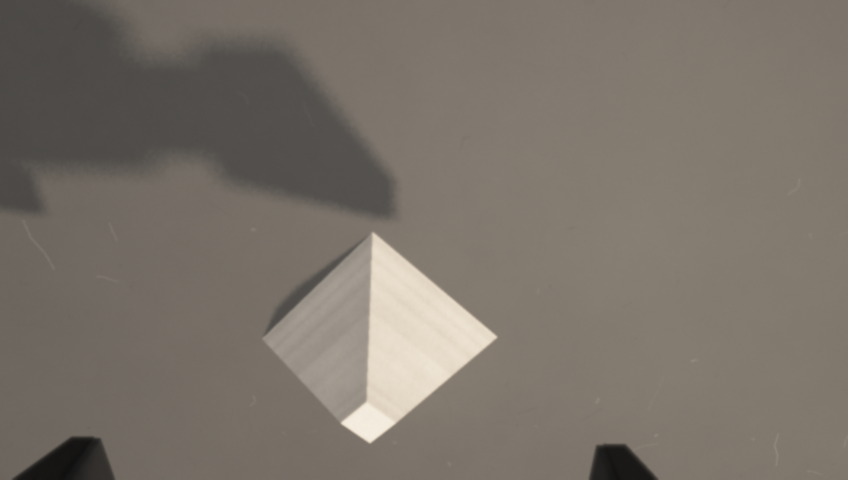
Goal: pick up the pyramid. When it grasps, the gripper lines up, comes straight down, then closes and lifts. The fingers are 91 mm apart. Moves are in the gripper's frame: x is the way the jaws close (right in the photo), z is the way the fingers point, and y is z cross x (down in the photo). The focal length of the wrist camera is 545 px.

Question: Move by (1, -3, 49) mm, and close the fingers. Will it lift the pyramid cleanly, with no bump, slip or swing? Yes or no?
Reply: No

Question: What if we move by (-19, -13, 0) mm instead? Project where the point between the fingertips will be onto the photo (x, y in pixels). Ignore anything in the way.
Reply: (240, 409)

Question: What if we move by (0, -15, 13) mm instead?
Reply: (355, 351)
